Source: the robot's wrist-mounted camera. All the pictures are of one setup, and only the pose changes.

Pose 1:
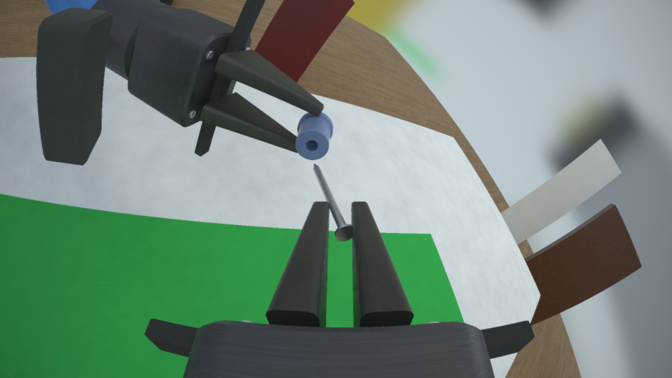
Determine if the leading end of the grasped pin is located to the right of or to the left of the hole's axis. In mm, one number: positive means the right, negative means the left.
2.7
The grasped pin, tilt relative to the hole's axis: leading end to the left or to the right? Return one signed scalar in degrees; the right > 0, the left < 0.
-17
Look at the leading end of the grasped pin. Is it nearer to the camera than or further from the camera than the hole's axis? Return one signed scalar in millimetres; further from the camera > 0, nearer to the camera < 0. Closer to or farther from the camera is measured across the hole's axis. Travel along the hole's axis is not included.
5.3
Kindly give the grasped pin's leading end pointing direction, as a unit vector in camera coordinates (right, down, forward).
[-0.28, -0.56, 0.78]

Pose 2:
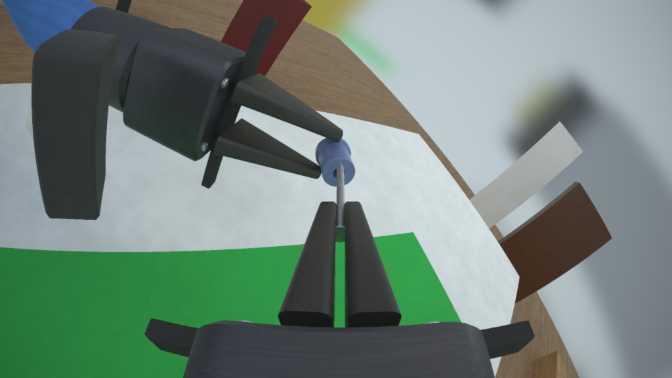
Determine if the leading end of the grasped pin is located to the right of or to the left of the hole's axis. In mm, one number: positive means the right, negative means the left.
2.2
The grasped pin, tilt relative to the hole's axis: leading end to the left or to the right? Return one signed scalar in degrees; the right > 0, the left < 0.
9
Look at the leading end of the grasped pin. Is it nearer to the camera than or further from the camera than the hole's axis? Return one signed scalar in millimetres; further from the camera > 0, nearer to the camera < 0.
-6.2
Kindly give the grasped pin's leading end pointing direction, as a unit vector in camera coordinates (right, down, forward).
[0.01, -0.57, 0.82]

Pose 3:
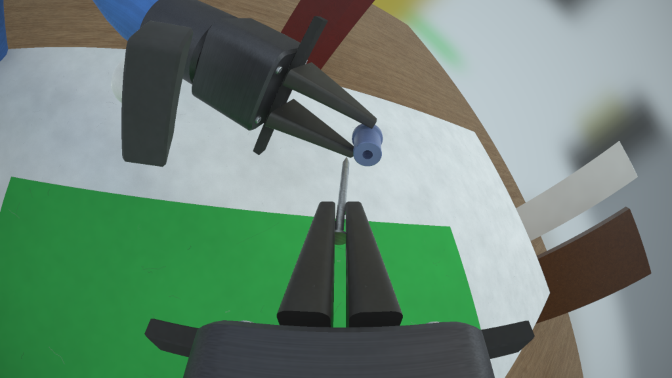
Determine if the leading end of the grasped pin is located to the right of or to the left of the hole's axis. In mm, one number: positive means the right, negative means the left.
-10.6
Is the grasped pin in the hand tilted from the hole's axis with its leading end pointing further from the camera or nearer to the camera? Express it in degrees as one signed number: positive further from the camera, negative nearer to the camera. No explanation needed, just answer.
-3
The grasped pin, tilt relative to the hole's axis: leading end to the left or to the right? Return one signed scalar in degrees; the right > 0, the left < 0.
0
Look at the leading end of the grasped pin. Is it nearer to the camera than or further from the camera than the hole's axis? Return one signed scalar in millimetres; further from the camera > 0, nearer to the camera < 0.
-14.0
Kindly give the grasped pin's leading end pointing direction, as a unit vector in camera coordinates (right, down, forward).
[0.09, -0.65, 0.75]

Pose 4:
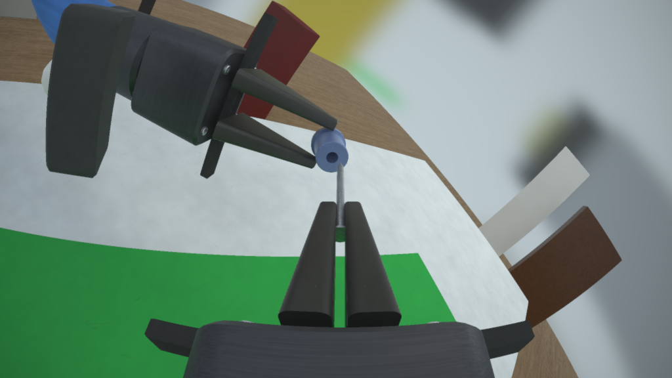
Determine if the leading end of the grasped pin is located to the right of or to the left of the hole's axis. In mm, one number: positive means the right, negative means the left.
3.0
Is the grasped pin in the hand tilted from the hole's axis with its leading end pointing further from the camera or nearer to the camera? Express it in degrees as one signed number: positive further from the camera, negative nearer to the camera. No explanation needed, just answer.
-5
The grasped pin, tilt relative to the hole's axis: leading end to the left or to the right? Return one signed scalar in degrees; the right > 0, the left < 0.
9
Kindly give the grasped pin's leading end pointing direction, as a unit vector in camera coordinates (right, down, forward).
[0.01, -0.57, 0.82]

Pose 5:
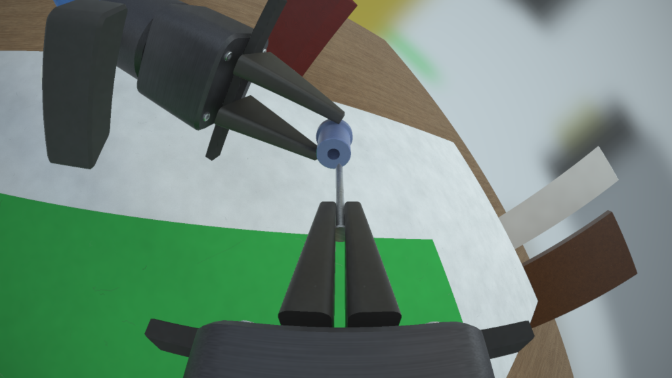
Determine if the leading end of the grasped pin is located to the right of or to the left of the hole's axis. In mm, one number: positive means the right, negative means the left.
2.8
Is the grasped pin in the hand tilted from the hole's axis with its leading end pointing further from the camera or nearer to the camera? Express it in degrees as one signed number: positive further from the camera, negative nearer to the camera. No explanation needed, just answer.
0
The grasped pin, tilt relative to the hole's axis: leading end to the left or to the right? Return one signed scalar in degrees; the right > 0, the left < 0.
-1
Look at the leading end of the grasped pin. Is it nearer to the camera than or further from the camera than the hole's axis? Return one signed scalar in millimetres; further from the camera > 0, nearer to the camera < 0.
3.8
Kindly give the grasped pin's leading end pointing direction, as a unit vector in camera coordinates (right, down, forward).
[0.00, -0.57, 0.82]

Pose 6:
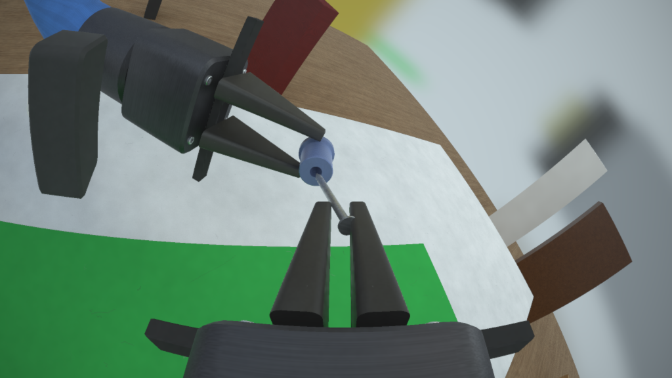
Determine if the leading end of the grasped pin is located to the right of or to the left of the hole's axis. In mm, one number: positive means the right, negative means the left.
0.3
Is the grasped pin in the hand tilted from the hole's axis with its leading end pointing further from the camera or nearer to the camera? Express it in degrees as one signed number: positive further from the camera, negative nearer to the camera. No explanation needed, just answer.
9
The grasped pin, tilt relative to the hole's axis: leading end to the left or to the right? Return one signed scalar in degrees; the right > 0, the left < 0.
-13
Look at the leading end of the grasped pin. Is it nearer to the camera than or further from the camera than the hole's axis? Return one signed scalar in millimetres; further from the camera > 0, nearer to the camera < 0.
0.3
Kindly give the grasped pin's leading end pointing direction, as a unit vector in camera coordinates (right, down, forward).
[-0.28, -0.41, 0.87]

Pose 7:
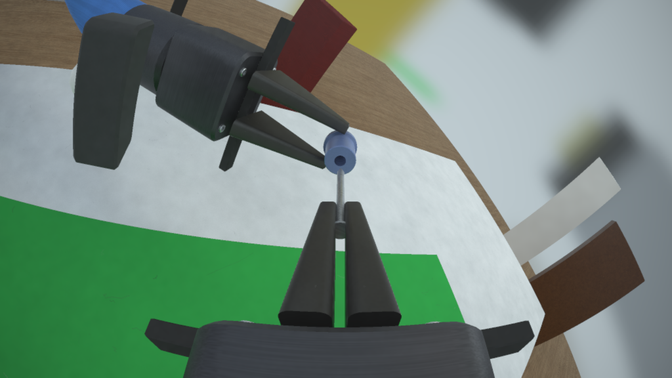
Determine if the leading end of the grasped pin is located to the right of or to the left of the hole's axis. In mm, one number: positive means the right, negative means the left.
0.2
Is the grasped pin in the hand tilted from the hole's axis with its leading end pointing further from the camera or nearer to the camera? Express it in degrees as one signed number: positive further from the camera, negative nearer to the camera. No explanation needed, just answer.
0
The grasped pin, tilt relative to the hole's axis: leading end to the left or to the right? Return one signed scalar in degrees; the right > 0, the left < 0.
0
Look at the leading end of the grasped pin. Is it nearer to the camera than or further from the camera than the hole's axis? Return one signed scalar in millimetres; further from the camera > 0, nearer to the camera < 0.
-0.9
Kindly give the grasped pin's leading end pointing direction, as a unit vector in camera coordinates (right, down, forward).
[0.02, -0.49, 0.87]

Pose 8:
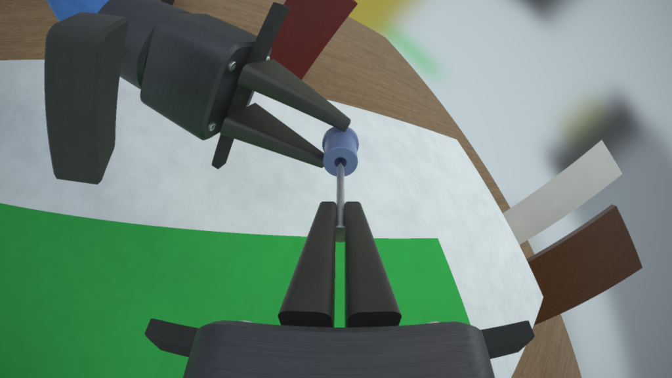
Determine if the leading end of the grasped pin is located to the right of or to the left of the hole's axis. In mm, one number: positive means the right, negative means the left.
0.0
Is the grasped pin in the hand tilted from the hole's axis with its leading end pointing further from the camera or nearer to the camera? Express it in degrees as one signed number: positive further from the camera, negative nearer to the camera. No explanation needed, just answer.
0
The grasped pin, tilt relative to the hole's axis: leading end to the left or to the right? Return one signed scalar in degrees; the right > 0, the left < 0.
0
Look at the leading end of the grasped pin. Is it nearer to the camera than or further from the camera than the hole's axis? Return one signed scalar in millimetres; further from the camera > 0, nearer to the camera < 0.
0.0
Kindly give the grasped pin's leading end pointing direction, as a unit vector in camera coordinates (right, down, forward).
[0.01, -0.57, 0.82]
